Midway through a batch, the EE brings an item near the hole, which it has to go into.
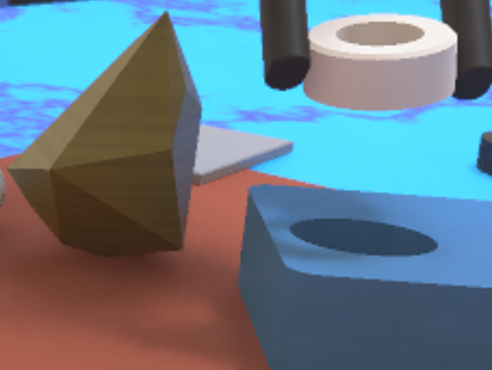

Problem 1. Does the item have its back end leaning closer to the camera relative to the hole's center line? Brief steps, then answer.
If it were straight, the item would be seen about 81° from end-on
It's seen about 73° from end-on
Its back end leans 81 - 73 = 8° closer to the camera, so its leading end points farther from the camera
Answer: yes
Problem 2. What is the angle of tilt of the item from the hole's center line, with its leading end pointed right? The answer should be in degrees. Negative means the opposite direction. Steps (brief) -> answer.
Leading end at (378, 87)
10 mm back along its center line: (379, 50)
If it were straight, that would be at (383, 49)
The difference has a component of 4.2 px left
At about 3.87 px/mm, that's 4.2 / 3.87 = 1.1 mm
Its back end leans asin(1.1 / 10) = 6° that way, so its leading end points right
Answer: 6
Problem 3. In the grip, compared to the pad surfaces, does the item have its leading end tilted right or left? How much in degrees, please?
8° right
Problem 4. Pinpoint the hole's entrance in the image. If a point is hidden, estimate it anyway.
(363, 236)
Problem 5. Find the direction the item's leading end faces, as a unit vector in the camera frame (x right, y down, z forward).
[0.06, 0.89, 0.46]
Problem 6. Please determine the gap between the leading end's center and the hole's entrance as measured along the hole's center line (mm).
39.8
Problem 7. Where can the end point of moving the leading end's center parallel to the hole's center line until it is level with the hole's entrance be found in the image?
(357, 234)
